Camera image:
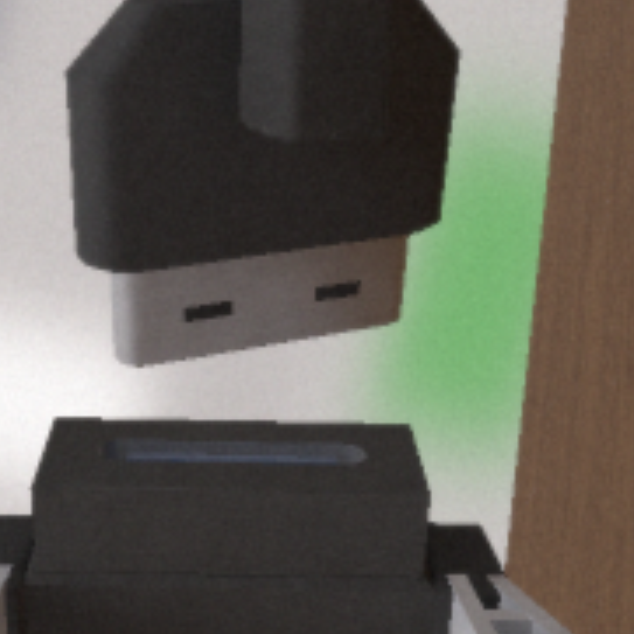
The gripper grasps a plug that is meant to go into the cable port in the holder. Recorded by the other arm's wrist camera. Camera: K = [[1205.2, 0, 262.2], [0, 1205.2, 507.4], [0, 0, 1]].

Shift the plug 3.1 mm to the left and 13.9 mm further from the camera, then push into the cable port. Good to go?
Not yet. Swing the plug's rear end 6° further from the camera, pivoting on its leading end. Turn it 23° clockwise, as seen from its rear end. Then make that move, and push it straight in.

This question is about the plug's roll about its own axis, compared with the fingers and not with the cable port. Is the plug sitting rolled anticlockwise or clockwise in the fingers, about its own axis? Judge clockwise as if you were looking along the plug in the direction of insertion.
clockwise
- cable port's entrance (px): (232, 452)
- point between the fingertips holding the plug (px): (263, 111)
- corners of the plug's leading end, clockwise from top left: (110, 348), (383, 303), (406, 323), (126, 371)
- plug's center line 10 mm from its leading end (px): (265, 246)
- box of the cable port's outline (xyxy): [98, 439, 365, 465]
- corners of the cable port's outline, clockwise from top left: (103, 439), (361, 444), (365, 465), (98, 460)
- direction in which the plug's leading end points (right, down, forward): [-0.03, 0.83, 0.56]
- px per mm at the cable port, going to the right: 8.0
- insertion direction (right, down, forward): [-0.03, 0.88, 0.48]
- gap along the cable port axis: 20.7 mm
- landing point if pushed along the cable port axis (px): (257, 506)
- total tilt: 6°
